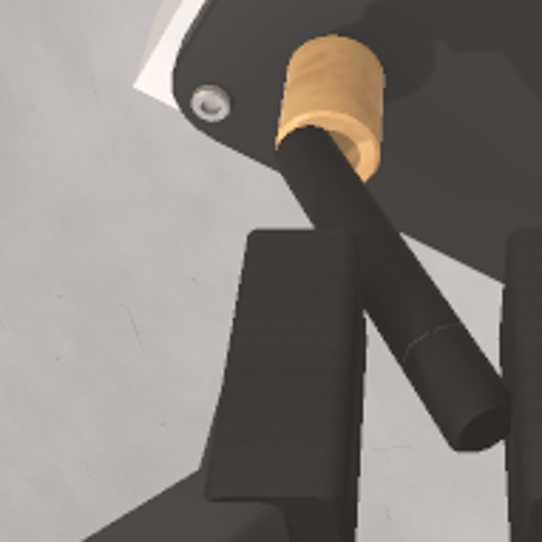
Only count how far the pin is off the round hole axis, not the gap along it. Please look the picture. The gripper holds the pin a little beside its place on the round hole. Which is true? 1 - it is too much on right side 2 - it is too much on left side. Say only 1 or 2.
2

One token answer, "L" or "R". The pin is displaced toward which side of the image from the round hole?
L

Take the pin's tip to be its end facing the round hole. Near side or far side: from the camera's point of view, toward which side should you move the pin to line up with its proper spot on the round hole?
Far side

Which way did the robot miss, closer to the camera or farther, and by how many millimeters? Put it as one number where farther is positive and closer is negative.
-2.7 mm

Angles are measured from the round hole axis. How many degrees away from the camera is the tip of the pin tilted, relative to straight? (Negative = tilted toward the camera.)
8°

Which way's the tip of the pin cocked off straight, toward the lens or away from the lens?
Away

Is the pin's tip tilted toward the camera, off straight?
No.

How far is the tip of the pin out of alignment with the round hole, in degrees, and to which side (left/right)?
25 degrees, left

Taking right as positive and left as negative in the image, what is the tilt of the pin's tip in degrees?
-25°

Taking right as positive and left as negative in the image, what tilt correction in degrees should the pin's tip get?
25°
